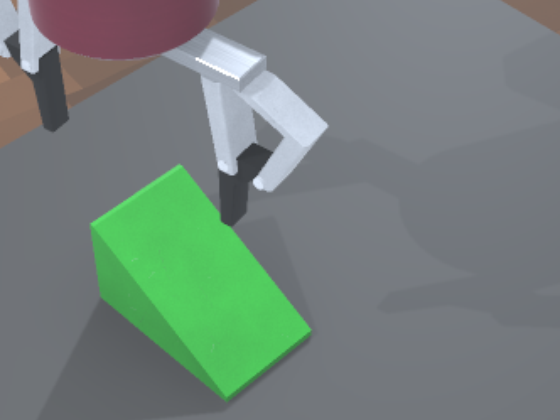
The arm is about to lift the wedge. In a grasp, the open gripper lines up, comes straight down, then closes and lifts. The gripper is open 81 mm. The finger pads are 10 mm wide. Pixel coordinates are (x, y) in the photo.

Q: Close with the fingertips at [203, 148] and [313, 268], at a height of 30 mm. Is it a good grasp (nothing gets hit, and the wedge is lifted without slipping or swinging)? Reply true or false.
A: false
